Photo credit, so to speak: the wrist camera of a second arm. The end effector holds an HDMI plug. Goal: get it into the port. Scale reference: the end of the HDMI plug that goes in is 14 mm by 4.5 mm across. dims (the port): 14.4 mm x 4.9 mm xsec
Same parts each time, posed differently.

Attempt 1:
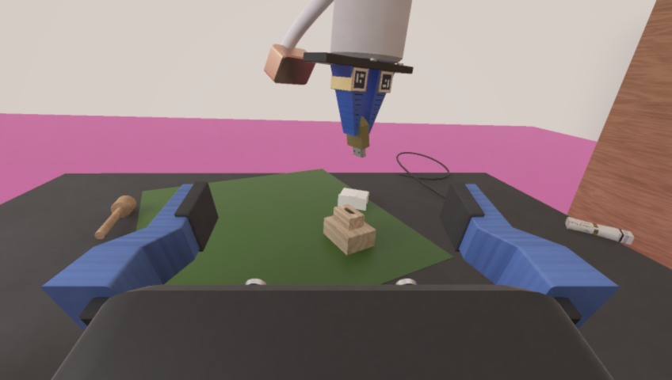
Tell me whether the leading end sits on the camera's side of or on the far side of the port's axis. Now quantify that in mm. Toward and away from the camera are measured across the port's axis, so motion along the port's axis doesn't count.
far side, 4.6 mm
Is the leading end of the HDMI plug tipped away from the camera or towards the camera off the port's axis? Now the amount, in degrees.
away, 6 degrees
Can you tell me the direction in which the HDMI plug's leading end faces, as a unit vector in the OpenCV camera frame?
[0.11, 0.89, 0.45]

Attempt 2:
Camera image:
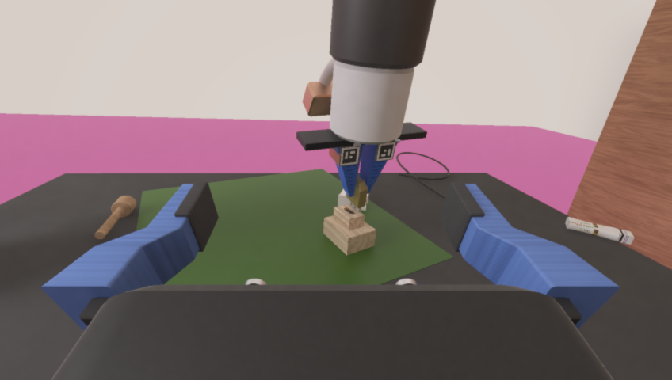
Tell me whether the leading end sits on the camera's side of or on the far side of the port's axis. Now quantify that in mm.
far side, 1.6 mm
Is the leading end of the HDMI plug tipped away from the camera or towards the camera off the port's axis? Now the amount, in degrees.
away, 15 degrees
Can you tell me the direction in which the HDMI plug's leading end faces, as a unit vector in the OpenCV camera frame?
[-0.03, 0.79, 0.61]

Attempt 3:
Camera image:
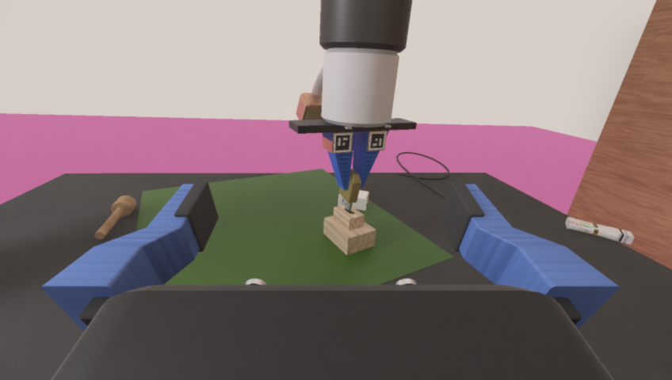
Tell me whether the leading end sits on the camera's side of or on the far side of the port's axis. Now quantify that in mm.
camera's side, 5.3 mm
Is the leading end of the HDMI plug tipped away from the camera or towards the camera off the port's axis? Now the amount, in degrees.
away, 2 degrees
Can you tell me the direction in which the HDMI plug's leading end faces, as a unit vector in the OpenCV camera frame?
[-0.16, 0.89, 0.42]

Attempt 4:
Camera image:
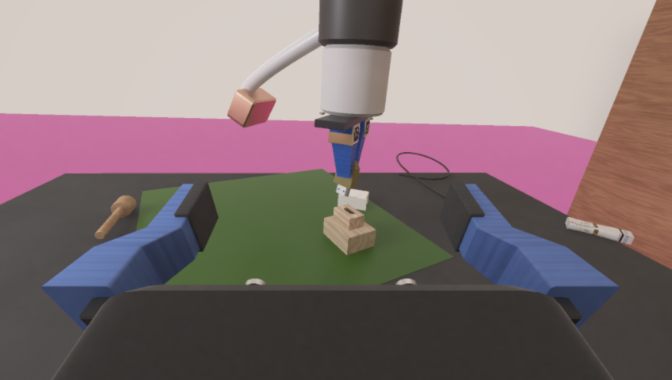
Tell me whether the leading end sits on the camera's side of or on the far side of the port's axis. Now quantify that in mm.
far side, 11.7 mm
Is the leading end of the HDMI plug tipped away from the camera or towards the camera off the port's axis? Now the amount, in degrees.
towards, 9 degrees
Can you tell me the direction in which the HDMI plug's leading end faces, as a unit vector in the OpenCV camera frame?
[-0.25, 0.94, 0.24]

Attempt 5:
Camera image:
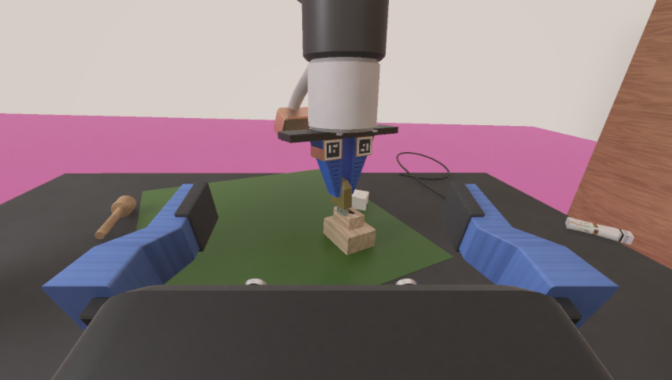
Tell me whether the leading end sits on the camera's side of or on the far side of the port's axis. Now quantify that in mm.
camera's side, 6.5 mm
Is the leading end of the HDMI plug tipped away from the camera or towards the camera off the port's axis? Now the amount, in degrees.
away, 3 degrees
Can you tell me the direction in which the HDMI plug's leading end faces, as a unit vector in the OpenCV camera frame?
[0.04, 0.91, 0.42]

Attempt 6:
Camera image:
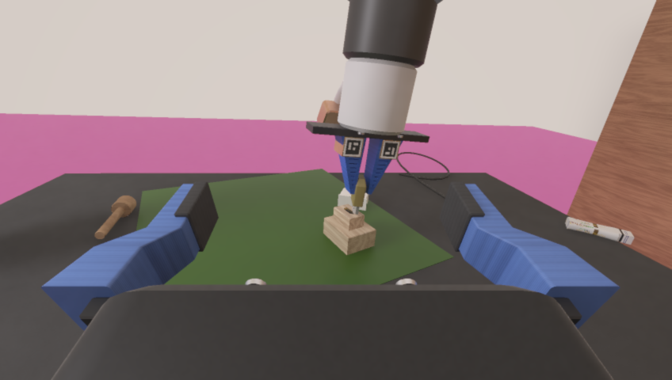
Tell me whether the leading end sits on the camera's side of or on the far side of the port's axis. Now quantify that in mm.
camera's side, 0.6 mm
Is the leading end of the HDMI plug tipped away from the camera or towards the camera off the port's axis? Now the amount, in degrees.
towards, 3 degrees
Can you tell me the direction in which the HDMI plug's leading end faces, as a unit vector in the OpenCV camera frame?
[-0.13, 0.93, 0.34]

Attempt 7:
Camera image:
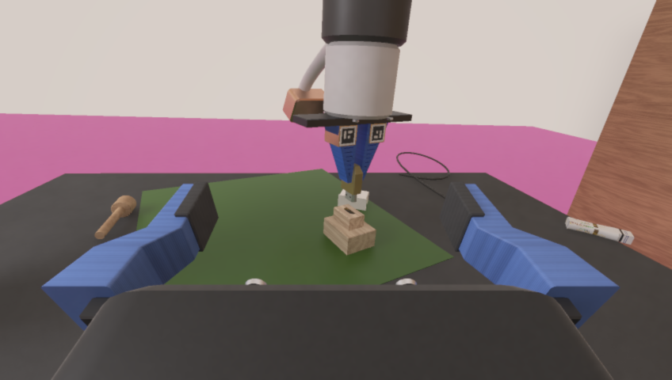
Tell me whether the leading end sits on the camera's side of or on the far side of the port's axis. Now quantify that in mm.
0.0 mm
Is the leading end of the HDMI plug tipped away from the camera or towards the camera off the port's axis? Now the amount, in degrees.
0 degrees
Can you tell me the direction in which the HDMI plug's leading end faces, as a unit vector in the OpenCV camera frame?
[-0.05, 0.92, 0.38]

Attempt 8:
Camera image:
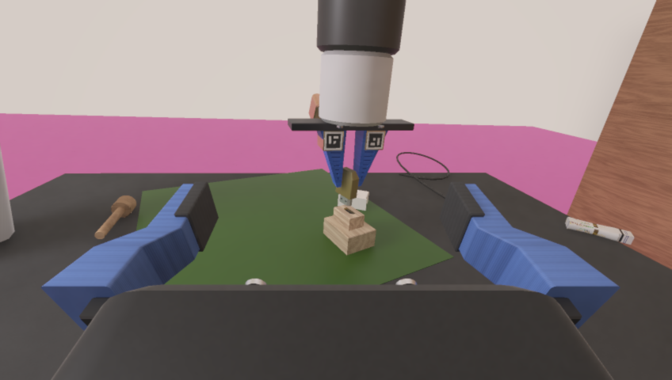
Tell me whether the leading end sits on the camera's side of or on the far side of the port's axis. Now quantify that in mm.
far side, 3.5 mm
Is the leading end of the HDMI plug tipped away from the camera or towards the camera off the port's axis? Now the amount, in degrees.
away, 3 degrees
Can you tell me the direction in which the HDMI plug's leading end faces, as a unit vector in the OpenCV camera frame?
[-0.08, 0.90, 0.43]
